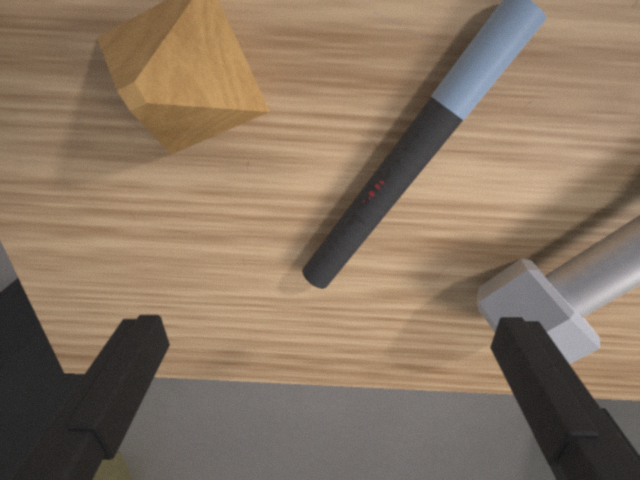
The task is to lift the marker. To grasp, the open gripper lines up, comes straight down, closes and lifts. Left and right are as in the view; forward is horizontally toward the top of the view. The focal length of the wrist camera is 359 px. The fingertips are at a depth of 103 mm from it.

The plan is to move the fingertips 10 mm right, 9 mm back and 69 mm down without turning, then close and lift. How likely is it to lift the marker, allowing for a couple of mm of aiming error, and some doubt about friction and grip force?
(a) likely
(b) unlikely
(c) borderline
b

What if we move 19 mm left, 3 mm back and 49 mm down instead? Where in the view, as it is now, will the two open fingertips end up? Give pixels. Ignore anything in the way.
(168, 248) and (397, 248)

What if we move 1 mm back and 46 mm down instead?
(211, 247) and (447, 248)

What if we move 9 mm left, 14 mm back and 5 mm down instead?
(155, 349) and (449, 351)

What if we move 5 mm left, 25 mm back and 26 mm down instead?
(193, 328) and (437, 330)

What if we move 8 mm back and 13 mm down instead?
(186, 317) and (472, 319)

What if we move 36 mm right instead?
(289, 331) and (622, 334)

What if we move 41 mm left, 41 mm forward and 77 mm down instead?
(119, 121) and (345, 119)
